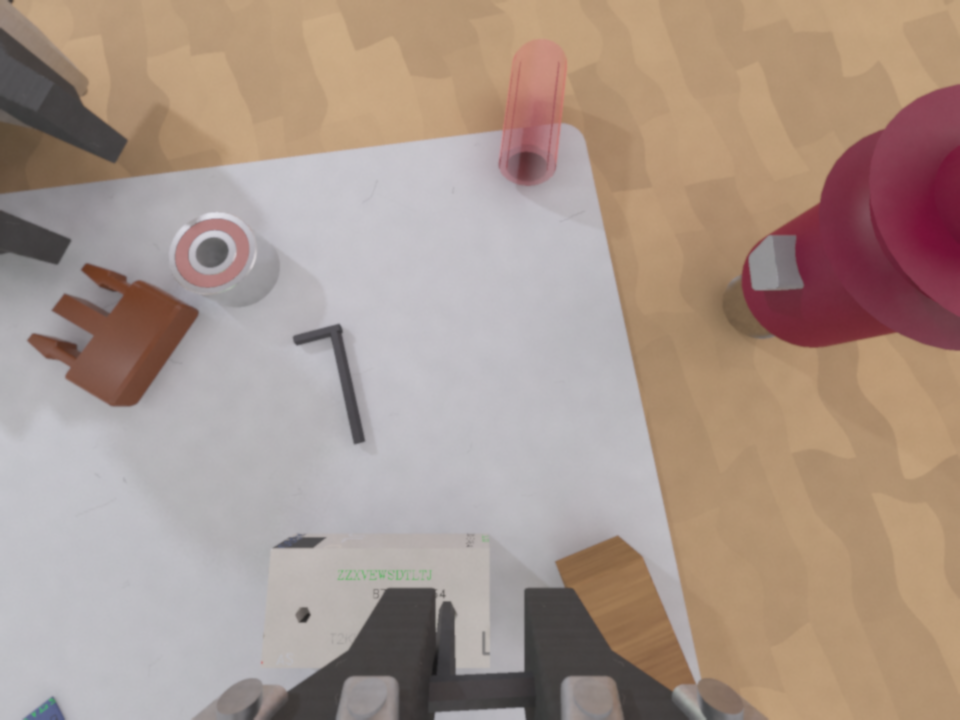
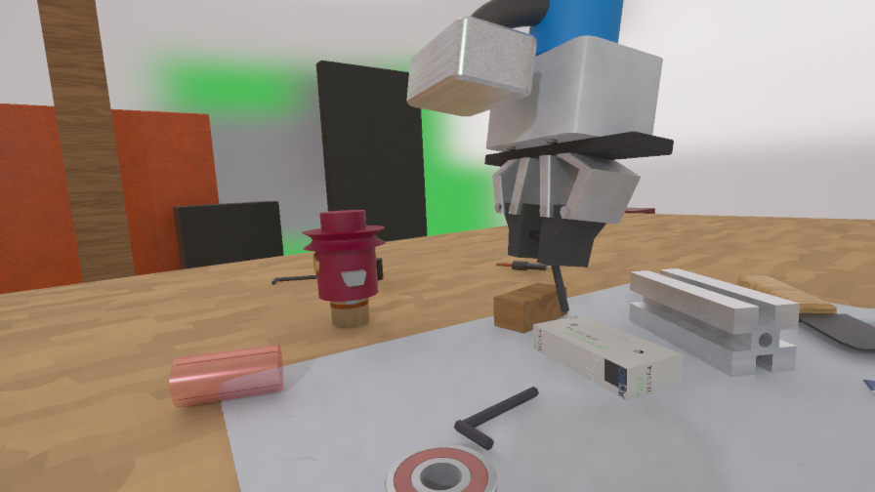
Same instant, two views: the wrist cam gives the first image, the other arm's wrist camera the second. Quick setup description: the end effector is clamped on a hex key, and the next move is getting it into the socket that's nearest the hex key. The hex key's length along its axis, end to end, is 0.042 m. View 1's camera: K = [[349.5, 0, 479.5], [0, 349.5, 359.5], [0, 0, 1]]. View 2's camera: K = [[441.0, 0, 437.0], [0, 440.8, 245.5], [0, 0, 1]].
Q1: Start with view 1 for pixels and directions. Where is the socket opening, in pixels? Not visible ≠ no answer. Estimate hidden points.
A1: [449, 614]

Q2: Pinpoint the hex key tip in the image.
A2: [446, 608]

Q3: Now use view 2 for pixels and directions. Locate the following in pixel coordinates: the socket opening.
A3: [574, 324]

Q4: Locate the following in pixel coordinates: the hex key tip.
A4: [565, 311]

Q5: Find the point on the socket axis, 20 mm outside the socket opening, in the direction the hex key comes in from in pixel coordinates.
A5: [574, 286]

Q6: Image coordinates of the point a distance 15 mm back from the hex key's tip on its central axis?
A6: [559, 283]

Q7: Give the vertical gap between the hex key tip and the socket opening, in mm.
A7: 8.0

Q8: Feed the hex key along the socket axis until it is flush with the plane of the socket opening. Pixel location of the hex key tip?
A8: [565, 326]

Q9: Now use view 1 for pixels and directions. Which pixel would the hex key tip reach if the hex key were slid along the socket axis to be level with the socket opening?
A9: [449, 592]

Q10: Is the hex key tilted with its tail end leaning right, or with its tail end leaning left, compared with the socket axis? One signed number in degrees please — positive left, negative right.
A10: -2

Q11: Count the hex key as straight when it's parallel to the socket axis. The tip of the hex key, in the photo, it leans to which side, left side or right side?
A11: left

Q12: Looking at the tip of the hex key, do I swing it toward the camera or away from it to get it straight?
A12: Toward

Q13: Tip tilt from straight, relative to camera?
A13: 12° away from the camera.

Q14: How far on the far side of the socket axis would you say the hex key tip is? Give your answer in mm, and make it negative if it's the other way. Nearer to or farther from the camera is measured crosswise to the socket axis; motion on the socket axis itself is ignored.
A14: -5.5

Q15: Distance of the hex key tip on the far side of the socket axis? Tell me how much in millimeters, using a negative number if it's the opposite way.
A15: -5.5

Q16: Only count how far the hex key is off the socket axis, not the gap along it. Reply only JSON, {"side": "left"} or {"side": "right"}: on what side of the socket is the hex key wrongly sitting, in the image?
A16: {"side": "left"}

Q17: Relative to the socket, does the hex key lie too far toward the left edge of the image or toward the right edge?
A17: It lies too far toward the left edge.
